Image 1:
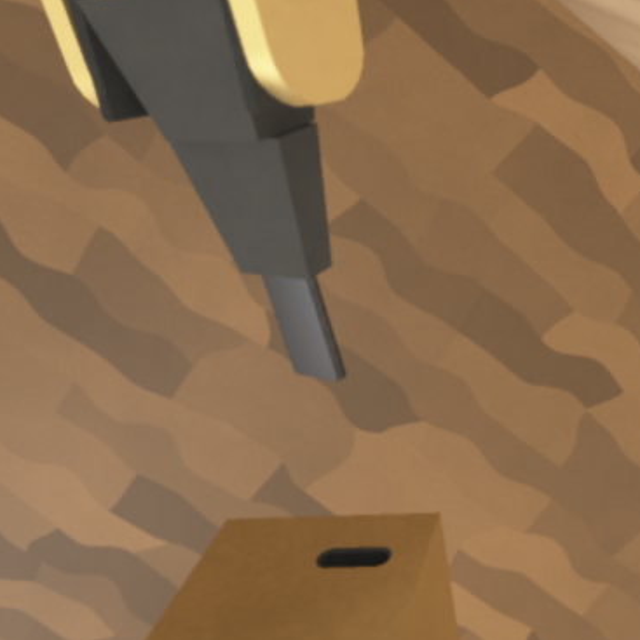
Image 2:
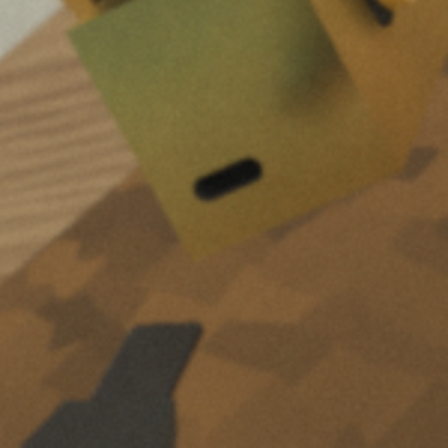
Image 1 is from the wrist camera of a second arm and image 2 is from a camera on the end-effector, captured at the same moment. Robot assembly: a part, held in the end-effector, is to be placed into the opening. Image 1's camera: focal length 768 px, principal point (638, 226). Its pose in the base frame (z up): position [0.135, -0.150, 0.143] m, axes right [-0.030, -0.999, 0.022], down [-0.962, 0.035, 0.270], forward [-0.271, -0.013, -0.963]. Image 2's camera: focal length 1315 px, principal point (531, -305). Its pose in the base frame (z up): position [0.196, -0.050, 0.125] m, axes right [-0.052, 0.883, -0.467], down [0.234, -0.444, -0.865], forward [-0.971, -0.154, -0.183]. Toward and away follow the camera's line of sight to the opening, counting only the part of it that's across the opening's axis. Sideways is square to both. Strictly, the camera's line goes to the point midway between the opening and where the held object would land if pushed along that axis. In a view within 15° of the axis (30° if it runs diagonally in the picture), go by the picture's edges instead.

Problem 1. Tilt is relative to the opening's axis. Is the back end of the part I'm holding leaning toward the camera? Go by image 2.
Yes.
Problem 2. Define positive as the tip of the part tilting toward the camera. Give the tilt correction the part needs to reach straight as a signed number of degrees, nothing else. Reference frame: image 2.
5
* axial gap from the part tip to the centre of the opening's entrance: 21.3 mm
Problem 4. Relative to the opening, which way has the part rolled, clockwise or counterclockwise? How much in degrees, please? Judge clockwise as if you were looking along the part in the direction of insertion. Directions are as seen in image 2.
clockwise, 23 deg
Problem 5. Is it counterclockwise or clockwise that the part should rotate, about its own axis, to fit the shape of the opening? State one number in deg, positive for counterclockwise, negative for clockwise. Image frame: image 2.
+23
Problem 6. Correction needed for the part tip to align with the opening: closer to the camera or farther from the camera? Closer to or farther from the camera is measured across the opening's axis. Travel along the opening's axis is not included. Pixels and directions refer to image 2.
closer
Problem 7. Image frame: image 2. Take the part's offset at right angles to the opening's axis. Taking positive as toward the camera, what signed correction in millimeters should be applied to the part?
+0.7 mm
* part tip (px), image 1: (320, 374)
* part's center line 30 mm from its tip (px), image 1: (224, 79)
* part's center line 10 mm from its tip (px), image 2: (128, 402)
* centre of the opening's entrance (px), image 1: (354, 557)
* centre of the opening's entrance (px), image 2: (227, 179)
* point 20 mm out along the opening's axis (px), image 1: (321, 399)
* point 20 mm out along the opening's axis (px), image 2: (152, 298)
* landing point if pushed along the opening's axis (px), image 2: (245, 197)
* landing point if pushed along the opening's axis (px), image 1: (354, 540)
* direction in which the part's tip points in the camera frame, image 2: [0.03, -0.09, 1.00]
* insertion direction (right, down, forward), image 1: [0.03, 0.93, 0.36]
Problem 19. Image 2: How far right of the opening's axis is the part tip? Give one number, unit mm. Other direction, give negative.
+2.5
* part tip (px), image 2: (168, 329)
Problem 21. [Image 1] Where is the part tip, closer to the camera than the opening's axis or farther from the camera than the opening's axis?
farther
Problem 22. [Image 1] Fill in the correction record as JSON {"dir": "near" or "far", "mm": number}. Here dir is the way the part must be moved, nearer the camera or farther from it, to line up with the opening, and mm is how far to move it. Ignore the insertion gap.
{"dir": "near", "mm": 2.6}
